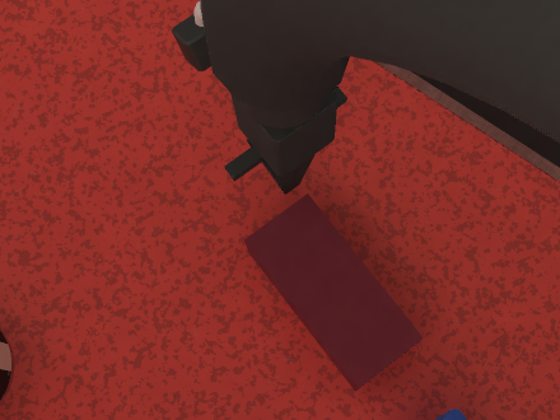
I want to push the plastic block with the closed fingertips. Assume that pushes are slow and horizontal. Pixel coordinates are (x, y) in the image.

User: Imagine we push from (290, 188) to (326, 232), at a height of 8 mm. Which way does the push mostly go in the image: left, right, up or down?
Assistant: down

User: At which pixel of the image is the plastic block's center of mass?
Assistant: (331, 293)

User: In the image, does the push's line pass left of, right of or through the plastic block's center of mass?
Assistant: Right of it

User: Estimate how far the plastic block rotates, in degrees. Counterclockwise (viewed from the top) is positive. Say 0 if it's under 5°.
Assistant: -6
